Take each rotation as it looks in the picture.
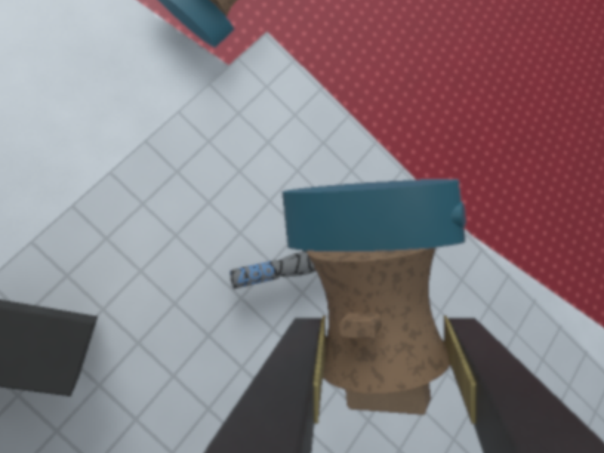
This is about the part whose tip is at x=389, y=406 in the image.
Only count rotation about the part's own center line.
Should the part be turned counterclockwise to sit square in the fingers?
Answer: Yes
